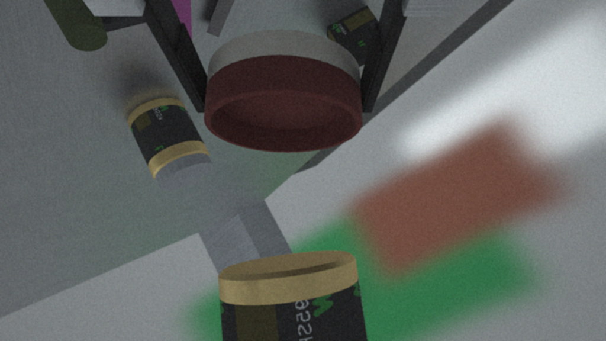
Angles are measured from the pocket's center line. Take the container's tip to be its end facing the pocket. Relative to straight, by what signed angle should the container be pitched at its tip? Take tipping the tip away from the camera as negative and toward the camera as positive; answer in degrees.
-4.7°
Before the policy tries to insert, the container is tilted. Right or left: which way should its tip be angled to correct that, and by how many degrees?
Right, 7.2 degrees
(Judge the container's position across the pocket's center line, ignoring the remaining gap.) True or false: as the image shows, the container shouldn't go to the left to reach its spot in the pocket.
False
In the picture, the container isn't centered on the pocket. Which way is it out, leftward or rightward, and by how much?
Rightward, 2.3 mm
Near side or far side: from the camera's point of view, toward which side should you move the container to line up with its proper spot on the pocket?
Near side
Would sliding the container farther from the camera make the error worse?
Yes
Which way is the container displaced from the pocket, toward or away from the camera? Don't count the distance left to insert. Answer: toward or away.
away
